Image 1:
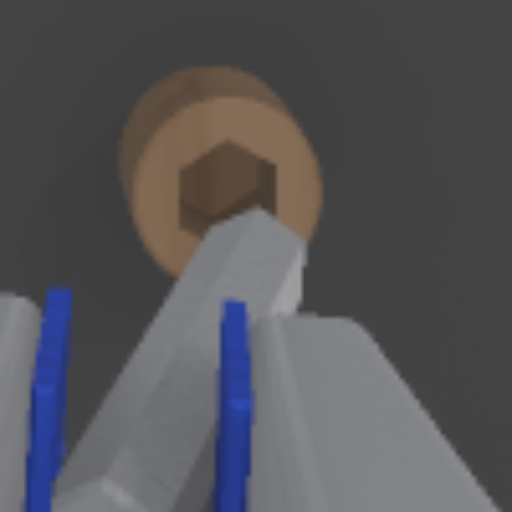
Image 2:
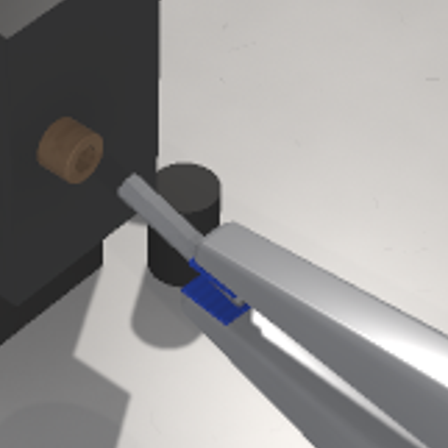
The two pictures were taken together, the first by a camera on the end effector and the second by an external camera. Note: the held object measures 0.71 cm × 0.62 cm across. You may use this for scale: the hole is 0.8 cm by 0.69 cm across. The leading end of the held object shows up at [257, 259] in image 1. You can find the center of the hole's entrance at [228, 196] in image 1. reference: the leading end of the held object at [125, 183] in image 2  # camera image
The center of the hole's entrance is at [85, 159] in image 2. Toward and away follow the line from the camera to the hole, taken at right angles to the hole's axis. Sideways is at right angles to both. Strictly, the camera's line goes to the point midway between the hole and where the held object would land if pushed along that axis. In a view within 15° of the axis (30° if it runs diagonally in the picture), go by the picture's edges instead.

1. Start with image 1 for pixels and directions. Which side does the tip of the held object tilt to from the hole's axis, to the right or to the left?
Right

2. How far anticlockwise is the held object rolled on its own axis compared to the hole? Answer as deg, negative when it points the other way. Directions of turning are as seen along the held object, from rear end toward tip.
-5

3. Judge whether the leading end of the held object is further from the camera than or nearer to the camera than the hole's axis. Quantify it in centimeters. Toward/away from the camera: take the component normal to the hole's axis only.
0.0 cm

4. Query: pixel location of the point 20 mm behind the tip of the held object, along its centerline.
[190, 383]

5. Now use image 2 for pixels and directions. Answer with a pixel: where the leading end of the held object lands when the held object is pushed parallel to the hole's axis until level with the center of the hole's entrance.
[86, 159]

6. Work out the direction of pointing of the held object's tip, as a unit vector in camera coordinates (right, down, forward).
[-0.71, -0.67, 0.21]

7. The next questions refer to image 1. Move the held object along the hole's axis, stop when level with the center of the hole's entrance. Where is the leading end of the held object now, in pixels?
[228, 199]

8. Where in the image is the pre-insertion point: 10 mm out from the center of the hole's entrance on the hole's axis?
[250, 241]

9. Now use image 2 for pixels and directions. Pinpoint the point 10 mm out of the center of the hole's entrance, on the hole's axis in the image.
[116, 178]

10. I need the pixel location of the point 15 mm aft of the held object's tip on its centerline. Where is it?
[171, 225]

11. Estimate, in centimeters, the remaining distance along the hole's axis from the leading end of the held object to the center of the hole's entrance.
1.3 cm
